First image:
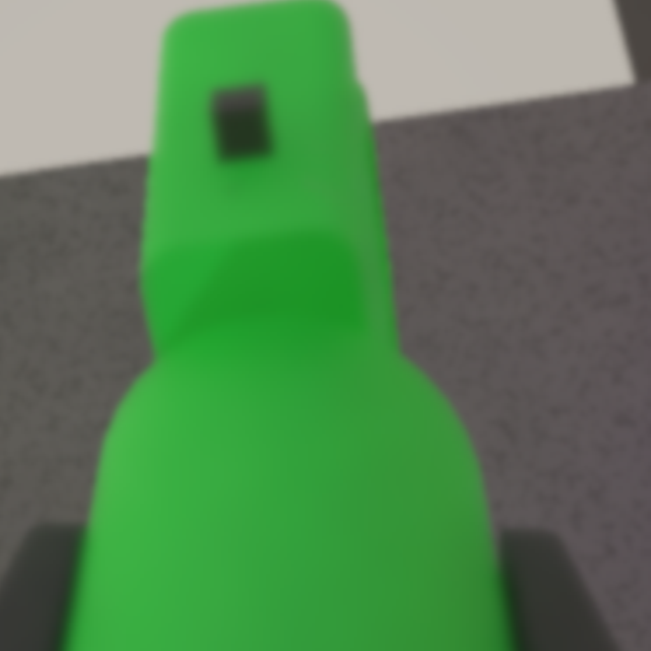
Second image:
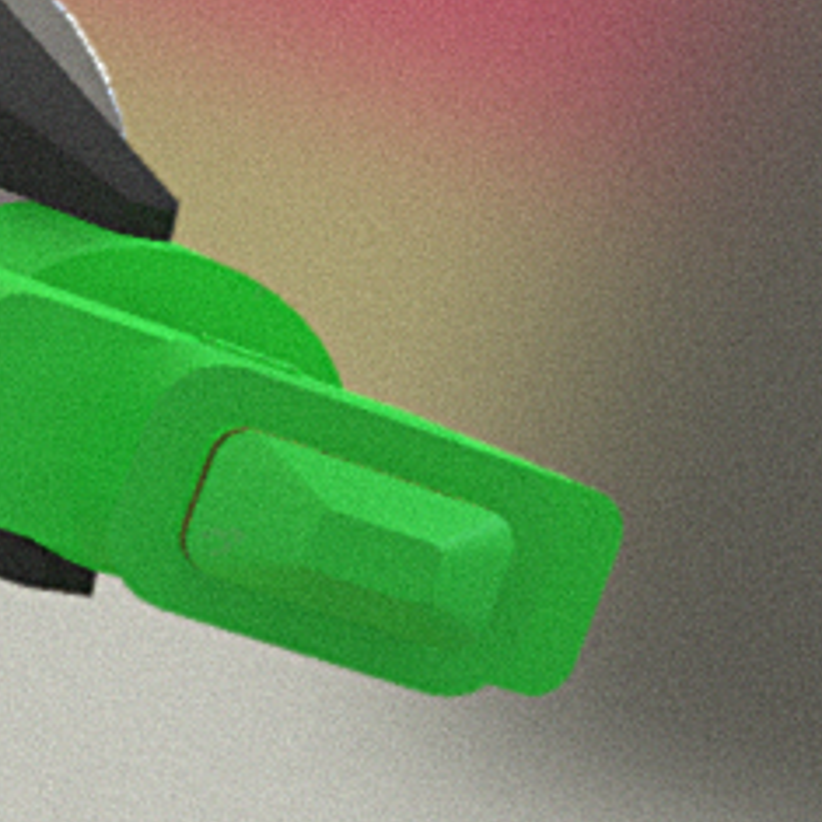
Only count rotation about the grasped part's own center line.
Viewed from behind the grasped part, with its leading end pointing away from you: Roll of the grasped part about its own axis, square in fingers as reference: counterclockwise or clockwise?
counterclockwise

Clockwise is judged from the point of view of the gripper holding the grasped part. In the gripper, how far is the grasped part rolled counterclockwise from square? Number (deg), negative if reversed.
8

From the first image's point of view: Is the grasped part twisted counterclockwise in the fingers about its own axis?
yes

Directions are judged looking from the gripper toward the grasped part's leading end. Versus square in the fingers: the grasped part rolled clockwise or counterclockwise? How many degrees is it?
counterclockwise, 8°
